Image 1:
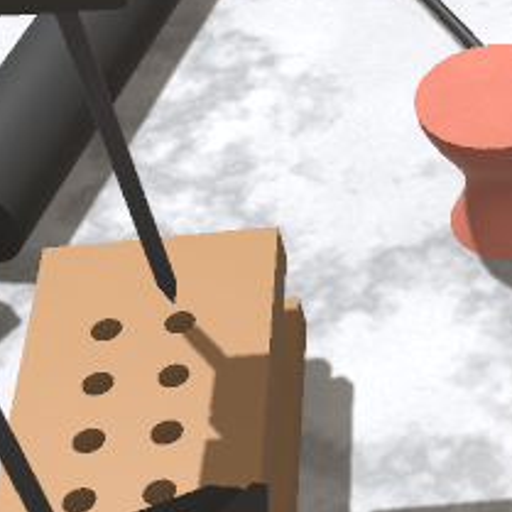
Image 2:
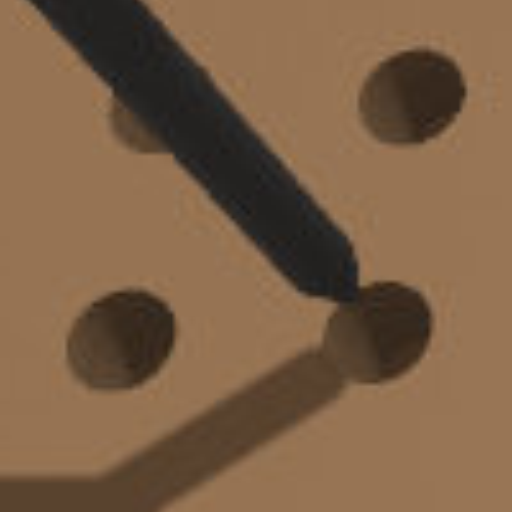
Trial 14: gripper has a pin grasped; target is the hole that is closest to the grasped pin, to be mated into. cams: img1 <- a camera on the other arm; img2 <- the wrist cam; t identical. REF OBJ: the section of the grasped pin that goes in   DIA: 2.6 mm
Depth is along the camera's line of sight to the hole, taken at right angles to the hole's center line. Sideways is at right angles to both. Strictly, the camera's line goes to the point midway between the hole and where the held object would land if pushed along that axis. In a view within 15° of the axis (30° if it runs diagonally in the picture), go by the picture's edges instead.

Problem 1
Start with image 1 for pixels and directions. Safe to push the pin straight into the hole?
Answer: Yes. It's lined up and straight, so slide it straight in.
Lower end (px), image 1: (174, 302)
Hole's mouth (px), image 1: (179, 322)
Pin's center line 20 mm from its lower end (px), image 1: (134, 196)
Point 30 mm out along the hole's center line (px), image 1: (120, 162)
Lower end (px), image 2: (354, 300)
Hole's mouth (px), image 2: (377, 332)
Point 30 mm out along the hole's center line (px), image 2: (92, 14)
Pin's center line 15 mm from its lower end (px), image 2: (219, 150)
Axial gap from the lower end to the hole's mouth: 0.37 cm
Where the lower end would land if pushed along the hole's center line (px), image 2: (384, 334)
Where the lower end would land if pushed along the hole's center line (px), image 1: (180, 320)
